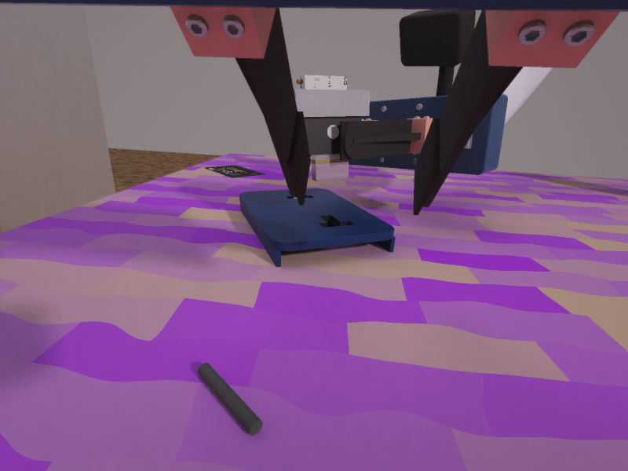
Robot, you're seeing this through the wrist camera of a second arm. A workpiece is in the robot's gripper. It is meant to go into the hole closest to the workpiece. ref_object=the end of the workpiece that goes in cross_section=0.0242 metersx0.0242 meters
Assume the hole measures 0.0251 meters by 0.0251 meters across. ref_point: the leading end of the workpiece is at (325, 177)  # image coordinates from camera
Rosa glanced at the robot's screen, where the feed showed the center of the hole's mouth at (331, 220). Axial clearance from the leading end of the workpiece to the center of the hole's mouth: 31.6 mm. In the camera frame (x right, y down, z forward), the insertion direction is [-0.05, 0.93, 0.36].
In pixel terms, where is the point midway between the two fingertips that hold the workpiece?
(318, 140)

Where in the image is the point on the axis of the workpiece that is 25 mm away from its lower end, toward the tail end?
(324, 141)

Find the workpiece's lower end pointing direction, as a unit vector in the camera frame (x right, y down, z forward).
[0.03, 0.95, 0.31]

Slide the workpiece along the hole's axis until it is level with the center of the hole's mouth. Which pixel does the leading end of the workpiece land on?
(322, 220)

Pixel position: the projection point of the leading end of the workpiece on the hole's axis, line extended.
(334, 178)

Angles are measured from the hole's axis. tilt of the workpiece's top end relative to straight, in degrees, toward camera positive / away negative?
-2.9°

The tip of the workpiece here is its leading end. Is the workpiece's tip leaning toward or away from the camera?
It's leaning toward the camera.

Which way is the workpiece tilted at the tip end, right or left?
Right

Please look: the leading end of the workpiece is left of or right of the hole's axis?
Left

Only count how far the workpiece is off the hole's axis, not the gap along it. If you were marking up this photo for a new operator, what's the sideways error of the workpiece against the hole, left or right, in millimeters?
Left, 6.7 mm
